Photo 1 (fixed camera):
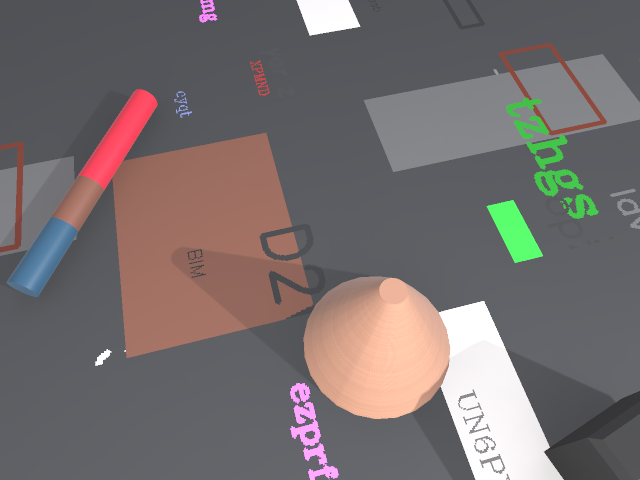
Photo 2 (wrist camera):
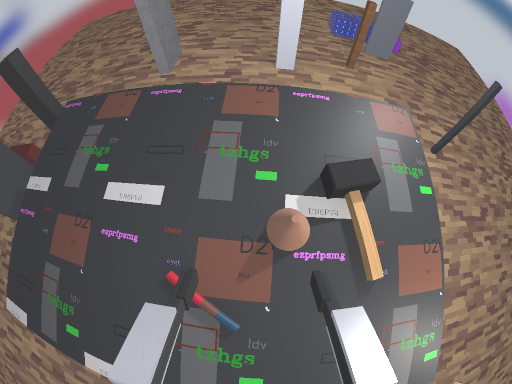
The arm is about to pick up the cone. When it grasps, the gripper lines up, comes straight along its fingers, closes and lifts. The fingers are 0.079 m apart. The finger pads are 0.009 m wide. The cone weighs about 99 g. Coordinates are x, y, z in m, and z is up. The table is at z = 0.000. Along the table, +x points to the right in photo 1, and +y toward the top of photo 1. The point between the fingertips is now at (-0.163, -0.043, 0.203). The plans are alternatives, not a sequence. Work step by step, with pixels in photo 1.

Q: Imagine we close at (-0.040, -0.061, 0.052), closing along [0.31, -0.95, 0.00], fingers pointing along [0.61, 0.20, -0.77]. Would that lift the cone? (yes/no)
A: Open fingertips: (419, 206) and (499, 366)
Their height above the table: 0.052 m
Way in: clear.
Between the pads: nothing. They close 0.007 m to the side of it.
Answer: no

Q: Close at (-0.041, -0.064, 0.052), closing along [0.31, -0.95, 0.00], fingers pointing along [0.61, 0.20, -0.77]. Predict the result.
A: Open fingertips: (416, 211) and (497, 374)
Their height above the table: 0.052 m
Way in: clear.
Between the pads: nothing. They close 0.005 m to the side of it.
Answer: The fingers miss it, and close on air.
